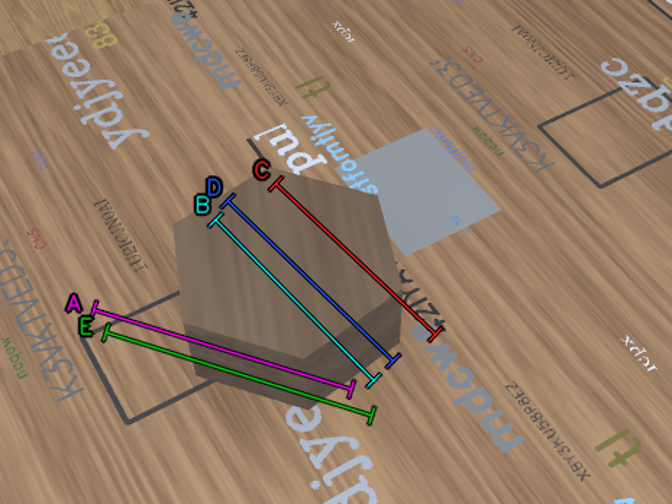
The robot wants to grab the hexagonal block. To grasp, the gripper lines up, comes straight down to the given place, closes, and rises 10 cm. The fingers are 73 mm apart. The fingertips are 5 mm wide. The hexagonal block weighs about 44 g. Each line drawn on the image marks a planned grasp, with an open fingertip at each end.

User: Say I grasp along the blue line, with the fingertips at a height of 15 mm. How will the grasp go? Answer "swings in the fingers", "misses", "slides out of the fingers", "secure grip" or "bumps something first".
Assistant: secure grip
